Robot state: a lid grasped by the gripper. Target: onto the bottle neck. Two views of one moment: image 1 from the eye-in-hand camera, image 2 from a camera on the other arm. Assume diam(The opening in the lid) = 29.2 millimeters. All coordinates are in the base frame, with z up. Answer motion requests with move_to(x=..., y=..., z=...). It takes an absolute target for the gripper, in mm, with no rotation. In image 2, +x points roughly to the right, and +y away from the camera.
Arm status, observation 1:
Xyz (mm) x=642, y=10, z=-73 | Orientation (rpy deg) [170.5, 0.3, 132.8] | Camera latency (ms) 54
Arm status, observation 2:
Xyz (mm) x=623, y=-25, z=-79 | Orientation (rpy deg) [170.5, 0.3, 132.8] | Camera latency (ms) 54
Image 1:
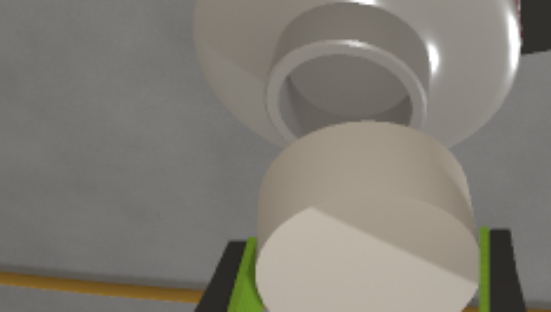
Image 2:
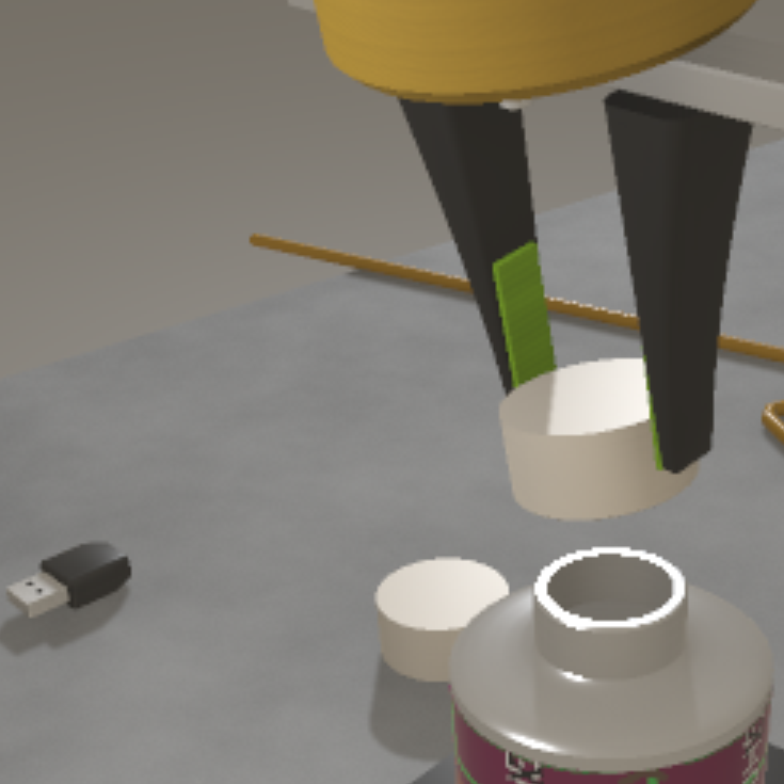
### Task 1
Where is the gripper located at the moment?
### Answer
x=623, y=-25, z=-79

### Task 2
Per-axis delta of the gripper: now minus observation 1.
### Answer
x=-19, y=-35, z=-6
